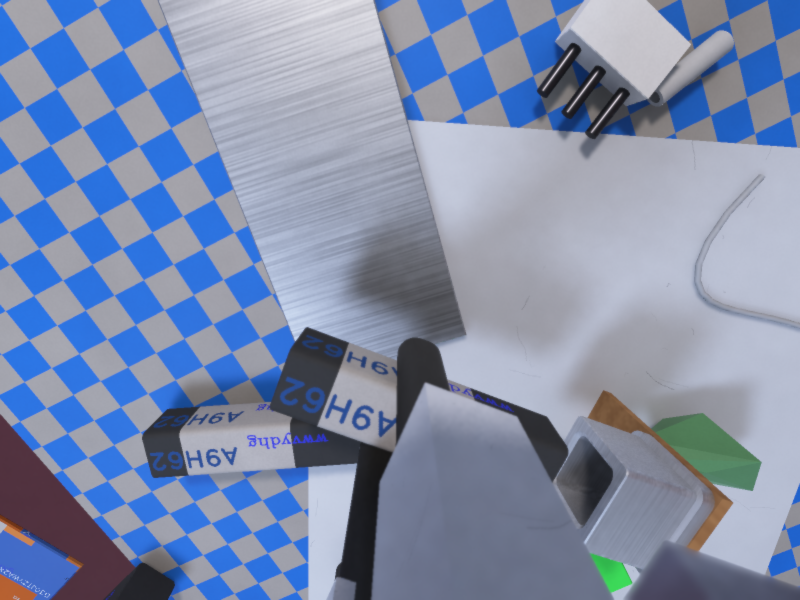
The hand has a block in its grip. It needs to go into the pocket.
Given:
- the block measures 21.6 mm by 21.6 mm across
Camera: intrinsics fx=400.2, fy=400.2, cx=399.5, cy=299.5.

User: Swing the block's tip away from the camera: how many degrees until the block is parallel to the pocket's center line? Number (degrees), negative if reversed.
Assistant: 2

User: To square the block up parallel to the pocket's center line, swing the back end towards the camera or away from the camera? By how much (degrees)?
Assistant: Towards, 2°

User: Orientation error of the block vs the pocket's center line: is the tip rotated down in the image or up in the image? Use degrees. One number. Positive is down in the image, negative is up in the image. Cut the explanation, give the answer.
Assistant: 1

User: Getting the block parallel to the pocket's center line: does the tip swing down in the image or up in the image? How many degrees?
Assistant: Up, 1°

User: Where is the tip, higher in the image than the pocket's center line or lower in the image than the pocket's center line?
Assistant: Higher

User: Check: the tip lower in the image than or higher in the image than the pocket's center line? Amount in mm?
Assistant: Higher, 2 mm

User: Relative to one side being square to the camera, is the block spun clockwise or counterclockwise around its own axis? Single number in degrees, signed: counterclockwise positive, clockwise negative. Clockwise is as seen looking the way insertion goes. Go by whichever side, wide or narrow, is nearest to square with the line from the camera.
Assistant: -27

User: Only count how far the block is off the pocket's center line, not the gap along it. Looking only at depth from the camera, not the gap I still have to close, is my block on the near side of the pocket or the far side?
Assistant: It's on the near side.

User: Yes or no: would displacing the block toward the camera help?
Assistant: No

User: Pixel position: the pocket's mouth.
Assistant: (578, 477)

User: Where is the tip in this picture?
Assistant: (543, 457)

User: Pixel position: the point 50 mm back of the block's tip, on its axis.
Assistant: (403, 407)

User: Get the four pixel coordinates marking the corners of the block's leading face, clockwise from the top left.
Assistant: (546, 415), (570, 451), (539, 505), (520, 462)

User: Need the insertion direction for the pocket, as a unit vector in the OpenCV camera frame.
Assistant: [0.93, 0.35, 0.13]

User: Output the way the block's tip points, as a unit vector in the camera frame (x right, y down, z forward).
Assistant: [0.93, 0.36, 0.09]

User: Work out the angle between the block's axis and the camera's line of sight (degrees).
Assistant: 60°

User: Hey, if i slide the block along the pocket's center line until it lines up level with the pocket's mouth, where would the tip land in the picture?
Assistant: (586, 472)

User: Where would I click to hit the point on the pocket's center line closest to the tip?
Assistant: (535, 462)
